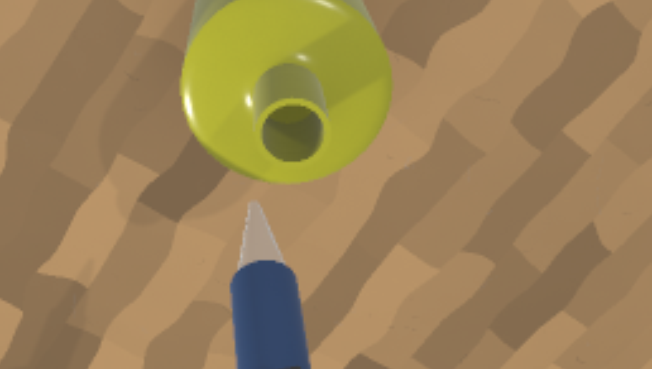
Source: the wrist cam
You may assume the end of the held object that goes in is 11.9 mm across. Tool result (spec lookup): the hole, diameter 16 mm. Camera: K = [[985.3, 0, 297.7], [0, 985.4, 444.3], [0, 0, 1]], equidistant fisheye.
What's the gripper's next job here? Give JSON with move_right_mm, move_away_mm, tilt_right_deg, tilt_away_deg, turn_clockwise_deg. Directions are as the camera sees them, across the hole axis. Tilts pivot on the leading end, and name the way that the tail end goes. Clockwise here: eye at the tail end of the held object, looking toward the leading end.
{"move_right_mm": 10.7, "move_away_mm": -7.6, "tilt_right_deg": -2, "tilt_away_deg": -11, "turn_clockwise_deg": 0}
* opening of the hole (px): (292, 133)
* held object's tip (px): (254, 204)
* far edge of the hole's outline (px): (294, 162)
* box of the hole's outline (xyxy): [261, 104, 324, 162]
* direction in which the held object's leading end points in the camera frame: [-0.10, -0.76, 0.64]
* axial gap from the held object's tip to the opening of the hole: 25 mm
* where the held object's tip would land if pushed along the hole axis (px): (253, 163)
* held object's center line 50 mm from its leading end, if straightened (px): (257, 315)
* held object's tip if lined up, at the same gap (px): (297, 172)
